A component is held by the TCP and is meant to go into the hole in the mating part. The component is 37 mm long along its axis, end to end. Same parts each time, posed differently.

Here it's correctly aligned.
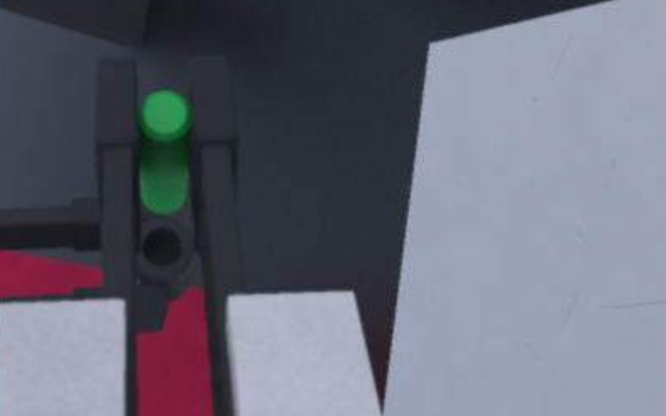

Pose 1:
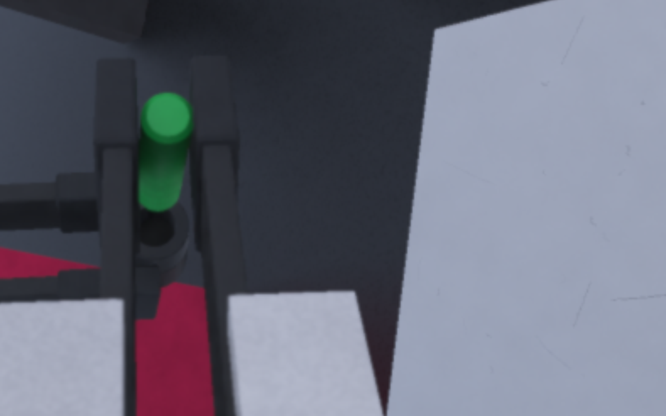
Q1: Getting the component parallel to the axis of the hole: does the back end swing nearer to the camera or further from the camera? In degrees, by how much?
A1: 2 degrees further
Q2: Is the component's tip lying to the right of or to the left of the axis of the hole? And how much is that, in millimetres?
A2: 0.6 mm right
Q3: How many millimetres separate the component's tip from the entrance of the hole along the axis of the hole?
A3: 17.1 mm

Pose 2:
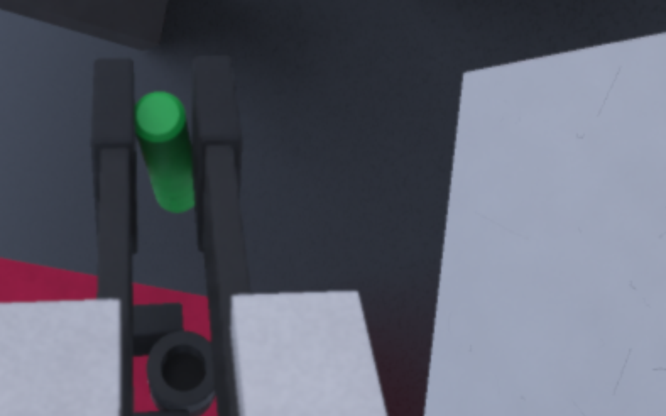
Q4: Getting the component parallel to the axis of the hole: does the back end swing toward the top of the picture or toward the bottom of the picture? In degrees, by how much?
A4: 1 degree up
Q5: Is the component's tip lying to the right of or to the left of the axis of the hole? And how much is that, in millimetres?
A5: 1.2 mm left
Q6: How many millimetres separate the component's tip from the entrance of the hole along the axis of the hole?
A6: Hard to tell from nearly end-on: roughly 0 to 20 mm. A side view would help.

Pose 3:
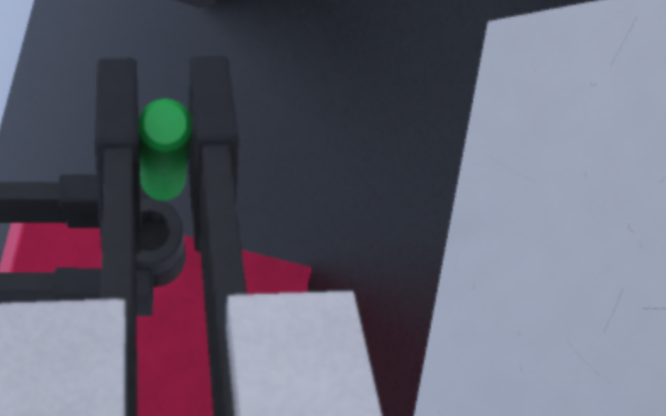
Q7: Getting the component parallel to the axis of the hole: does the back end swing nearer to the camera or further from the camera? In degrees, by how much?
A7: 5 degrees further
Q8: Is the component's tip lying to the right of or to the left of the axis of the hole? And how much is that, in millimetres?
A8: 4.4 mm right
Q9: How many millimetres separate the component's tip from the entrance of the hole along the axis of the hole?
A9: Hard to tell from nearly end-on: roughly 6 to 28 mm. A side view would help.
